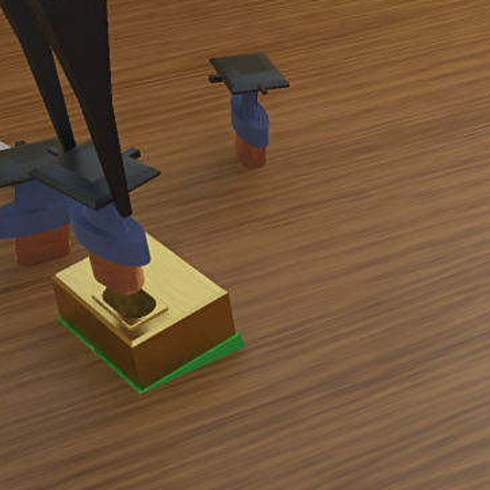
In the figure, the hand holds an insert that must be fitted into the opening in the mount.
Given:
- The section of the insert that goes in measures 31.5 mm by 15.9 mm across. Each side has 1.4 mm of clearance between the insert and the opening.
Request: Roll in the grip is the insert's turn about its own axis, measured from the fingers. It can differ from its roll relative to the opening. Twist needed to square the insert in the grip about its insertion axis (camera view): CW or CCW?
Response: CW
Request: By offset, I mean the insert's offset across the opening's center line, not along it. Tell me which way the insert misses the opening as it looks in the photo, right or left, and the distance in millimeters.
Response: Left, 2.3 millimeters
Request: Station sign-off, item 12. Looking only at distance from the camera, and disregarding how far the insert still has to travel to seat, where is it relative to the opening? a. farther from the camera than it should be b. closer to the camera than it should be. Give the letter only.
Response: b
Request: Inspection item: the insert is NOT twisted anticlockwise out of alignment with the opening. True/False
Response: False
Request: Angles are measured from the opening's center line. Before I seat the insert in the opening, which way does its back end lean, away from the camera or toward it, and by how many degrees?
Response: Away from the camera, by 2 degrees.
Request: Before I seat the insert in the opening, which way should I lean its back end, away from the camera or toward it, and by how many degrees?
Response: Toward the camera, by 2 degrees.
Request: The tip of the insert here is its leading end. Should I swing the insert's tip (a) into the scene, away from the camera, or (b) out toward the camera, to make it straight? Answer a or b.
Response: a
